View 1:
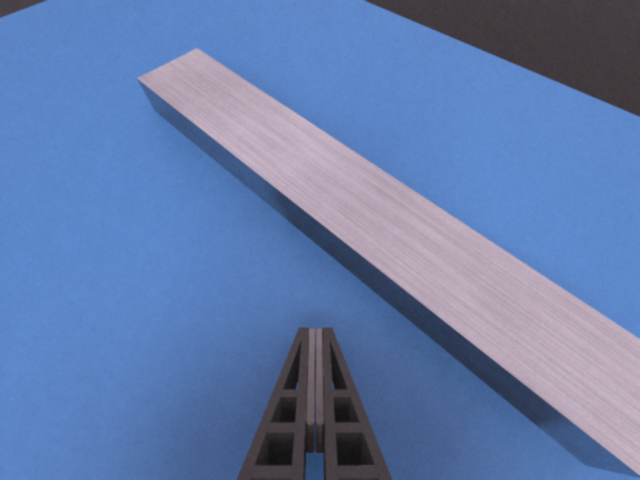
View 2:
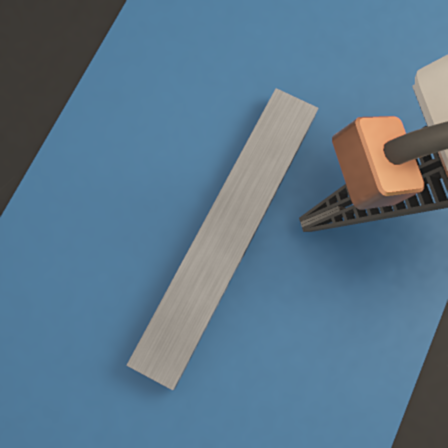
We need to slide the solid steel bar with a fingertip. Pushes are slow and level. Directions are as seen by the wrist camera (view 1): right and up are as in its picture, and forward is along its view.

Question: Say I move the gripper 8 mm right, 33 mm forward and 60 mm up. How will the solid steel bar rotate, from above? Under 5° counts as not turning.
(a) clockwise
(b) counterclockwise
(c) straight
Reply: c

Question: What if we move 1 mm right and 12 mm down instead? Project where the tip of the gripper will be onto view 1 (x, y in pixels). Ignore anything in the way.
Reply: (319, 376)

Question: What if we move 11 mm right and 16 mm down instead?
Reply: (349, 389)

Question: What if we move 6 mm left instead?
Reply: (296, 340)

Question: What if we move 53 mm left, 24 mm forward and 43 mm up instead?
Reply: (186, 214)
